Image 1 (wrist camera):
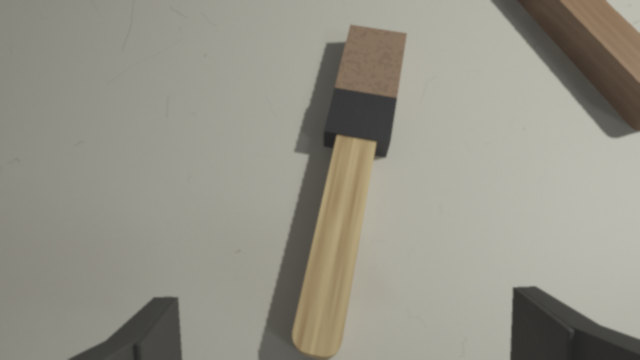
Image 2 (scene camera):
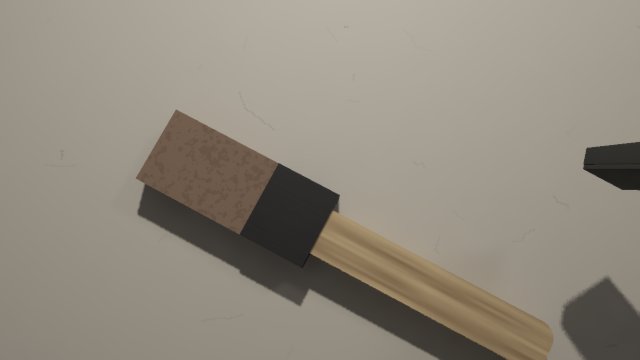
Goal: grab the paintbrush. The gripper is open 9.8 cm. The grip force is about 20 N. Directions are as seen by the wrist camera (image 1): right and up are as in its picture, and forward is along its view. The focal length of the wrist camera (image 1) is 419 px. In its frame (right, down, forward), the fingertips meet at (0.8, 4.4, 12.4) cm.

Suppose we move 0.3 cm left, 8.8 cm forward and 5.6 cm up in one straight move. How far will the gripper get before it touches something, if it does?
About 6.8 cm

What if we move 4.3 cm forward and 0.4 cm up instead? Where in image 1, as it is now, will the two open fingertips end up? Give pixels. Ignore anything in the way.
(216, 283) and (462, 276)

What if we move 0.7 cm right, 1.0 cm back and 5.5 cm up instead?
(195, 142) and (551, 135)

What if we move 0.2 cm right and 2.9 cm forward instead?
(212, 304) and (479, 296)

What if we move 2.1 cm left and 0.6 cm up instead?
(110, 314) and (441, 304)
